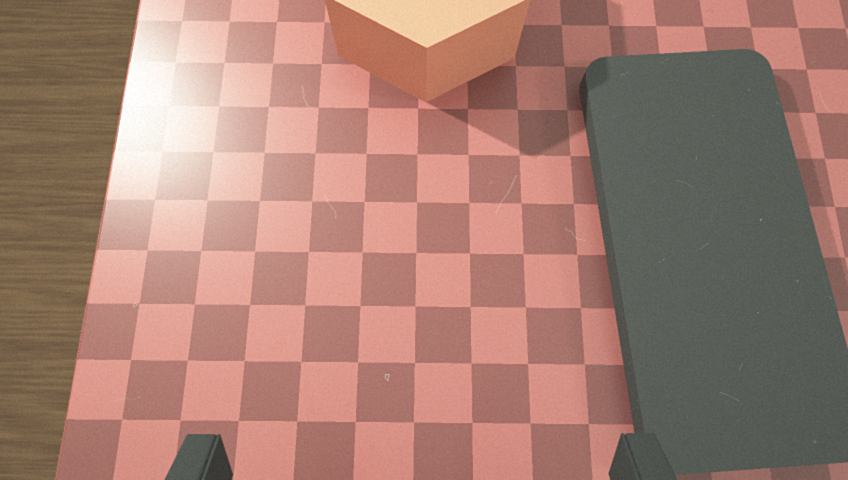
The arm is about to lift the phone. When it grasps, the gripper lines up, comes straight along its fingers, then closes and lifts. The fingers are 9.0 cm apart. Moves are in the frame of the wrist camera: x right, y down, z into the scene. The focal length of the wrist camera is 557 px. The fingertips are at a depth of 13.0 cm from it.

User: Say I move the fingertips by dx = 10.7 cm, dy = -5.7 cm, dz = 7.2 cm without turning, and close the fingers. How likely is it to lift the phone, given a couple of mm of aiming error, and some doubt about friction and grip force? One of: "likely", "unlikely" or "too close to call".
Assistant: too close to call

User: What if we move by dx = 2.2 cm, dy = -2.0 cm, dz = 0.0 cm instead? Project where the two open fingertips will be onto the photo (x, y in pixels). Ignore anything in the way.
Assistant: (321, 366) and (708, 366)

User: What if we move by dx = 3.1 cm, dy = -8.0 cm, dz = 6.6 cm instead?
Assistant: (380, 153) and (636, 153)
